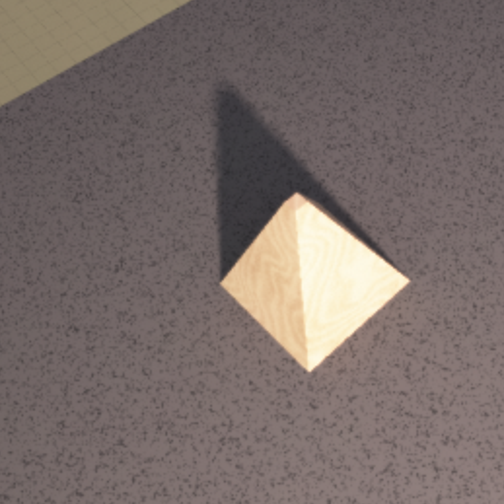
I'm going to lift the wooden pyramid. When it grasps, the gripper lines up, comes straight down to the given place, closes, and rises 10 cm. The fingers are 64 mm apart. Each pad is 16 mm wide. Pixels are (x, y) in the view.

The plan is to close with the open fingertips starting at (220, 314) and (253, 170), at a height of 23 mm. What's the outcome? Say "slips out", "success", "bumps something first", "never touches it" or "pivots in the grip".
slips out
